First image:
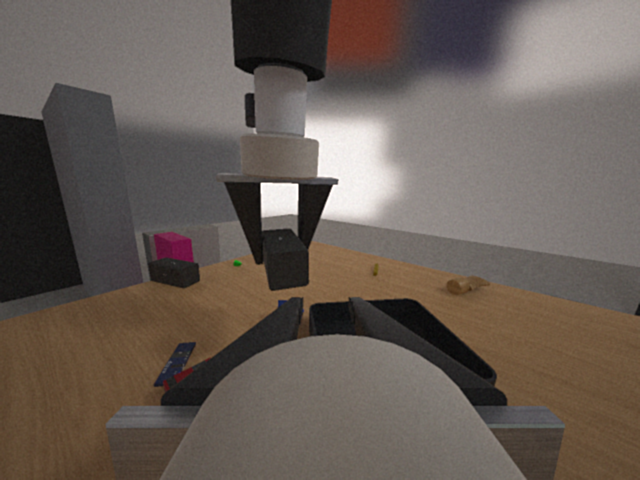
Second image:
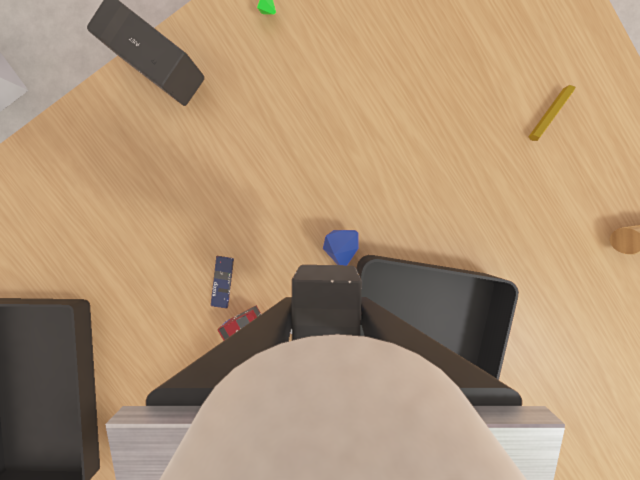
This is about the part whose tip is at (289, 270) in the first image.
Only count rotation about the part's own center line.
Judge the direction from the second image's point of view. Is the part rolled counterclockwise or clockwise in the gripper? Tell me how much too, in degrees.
Clockwise, 2.3°
